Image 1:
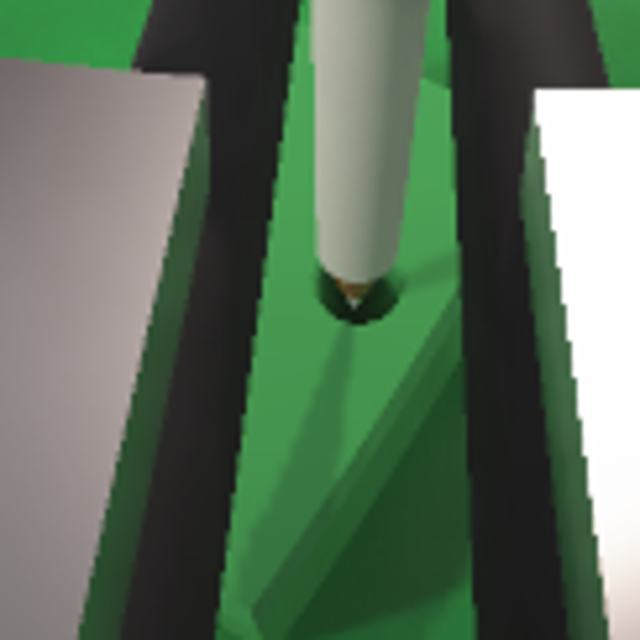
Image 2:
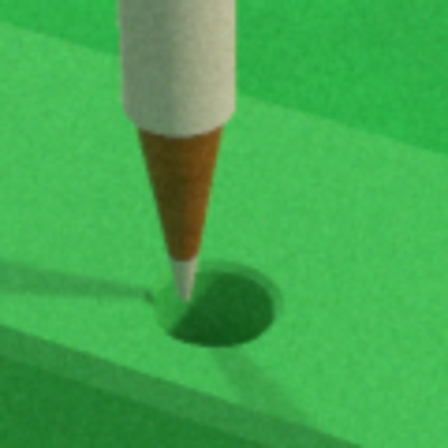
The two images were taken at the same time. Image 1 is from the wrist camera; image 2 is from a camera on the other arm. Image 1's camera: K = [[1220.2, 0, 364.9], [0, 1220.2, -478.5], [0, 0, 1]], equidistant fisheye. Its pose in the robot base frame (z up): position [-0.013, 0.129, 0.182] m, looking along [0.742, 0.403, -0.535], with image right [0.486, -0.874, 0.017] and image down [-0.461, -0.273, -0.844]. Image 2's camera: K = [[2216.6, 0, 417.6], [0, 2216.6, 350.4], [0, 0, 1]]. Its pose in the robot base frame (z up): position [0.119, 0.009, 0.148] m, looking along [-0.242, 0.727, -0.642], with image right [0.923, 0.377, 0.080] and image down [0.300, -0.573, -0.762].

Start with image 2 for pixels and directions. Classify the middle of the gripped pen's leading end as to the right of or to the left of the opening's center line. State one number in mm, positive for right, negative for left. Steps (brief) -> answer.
Bottom at (184, 297), opening at (214, 302)
Gap along the axis ≈ 0.2 mm
Pushed straight in, it lands at (184, 298)
Its miss has a component of 29.9 px left
Scale that way ≈ 10.34 px/mm
Offset = 29.9 / 10.34 = 2.9 mm
So: -2.9
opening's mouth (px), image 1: (359, 285)
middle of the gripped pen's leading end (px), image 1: (354, 302)
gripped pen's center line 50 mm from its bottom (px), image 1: (362, 156)
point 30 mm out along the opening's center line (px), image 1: (362, 198)
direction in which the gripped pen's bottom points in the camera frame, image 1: [-0.03, 0.83, 0.56]
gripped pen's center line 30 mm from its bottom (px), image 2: (177, 35)
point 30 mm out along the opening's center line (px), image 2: (221, 39)
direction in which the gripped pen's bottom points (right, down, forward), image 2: [-0.05, 0.76, 0.65]
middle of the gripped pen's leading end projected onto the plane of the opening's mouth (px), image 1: (354, 303)
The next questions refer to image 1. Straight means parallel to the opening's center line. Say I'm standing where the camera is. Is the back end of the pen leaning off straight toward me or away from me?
Toward
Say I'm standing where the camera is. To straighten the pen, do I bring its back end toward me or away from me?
Away
